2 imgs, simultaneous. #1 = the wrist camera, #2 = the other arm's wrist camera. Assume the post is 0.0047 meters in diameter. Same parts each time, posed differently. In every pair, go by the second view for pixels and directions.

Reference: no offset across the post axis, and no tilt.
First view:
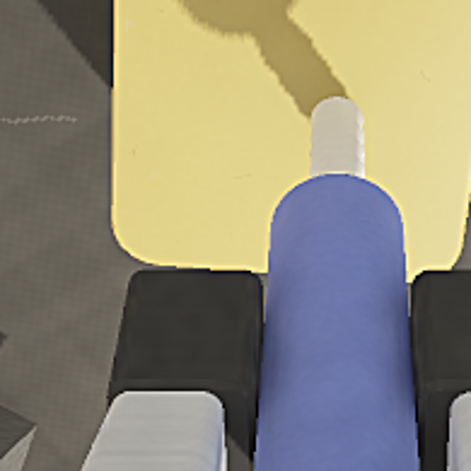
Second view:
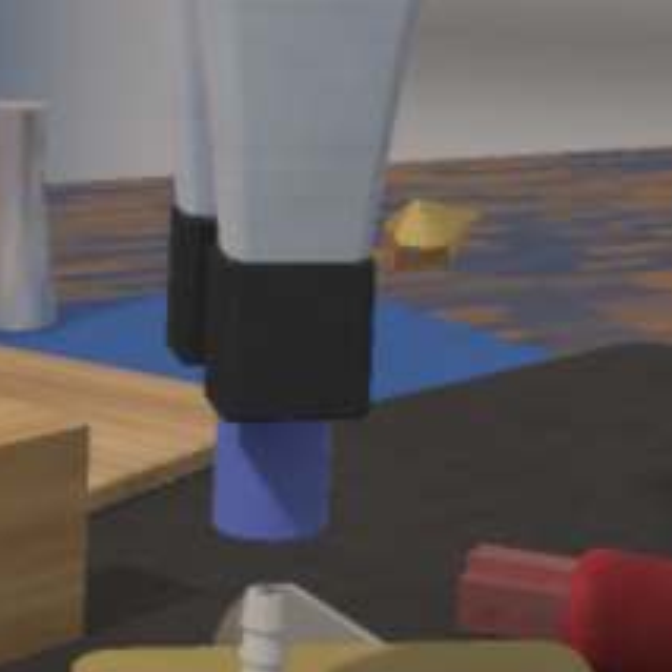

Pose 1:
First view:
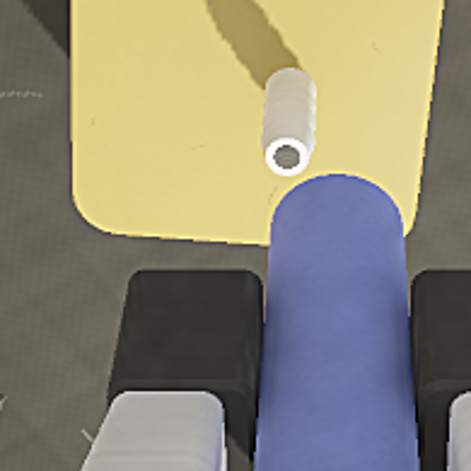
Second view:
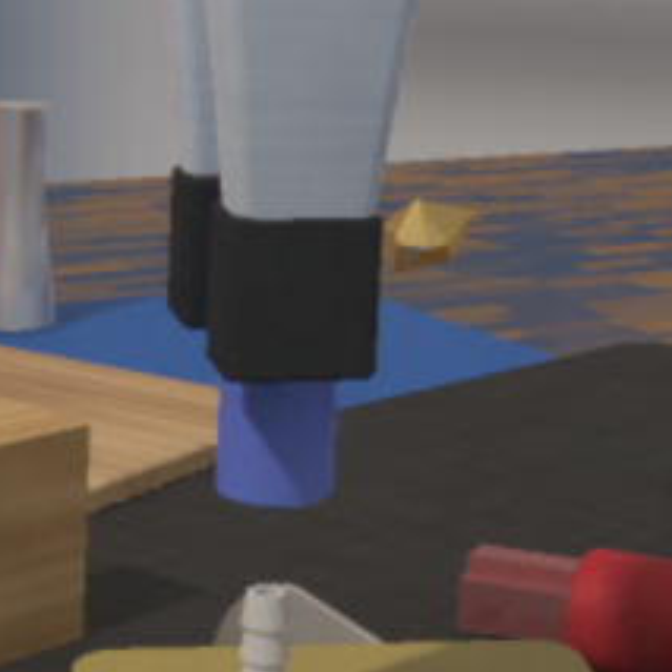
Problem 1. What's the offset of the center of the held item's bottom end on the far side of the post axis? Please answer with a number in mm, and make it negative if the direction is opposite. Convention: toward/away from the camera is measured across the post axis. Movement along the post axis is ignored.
-4.3
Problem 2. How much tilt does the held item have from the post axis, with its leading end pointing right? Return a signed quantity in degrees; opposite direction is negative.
0
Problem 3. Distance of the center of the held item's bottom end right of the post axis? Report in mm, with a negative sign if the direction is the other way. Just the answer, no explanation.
0.2
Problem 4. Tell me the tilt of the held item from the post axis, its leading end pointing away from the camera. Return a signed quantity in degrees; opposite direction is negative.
0
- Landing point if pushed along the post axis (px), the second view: x=269, y=607
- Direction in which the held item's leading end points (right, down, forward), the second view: [-0.04, 1.00, 0.06]
